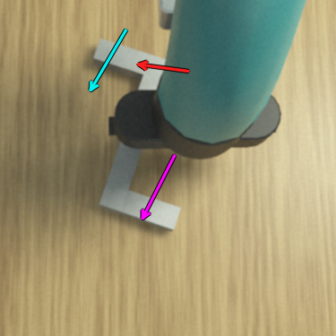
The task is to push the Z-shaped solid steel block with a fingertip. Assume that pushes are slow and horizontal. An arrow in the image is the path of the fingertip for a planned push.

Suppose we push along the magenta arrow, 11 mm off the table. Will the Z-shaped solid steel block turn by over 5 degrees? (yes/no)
yes
